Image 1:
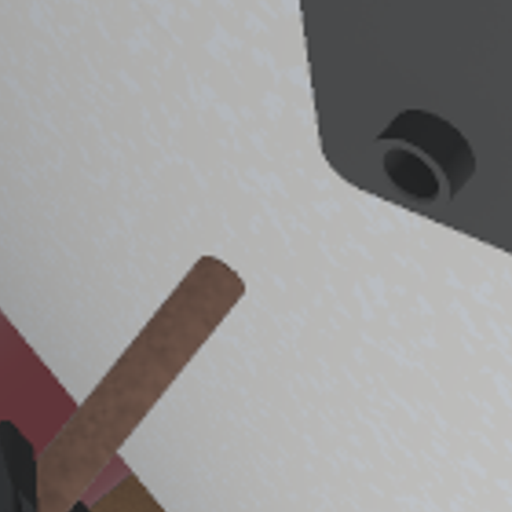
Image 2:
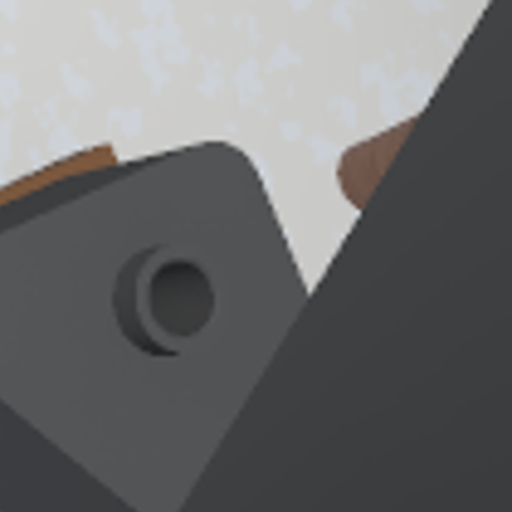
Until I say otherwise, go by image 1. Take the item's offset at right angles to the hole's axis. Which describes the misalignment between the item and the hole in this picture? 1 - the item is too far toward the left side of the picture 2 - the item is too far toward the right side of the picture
1
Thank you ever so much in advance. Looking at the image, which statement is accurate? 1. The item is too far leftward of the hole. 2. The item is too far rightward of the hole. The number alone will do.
1
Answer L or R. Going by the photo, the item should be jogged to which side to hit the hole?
R
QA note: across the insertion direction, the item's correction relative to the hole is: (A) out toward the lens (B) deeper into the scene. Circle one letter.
A
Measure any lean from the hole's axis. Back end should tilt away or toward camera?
toward
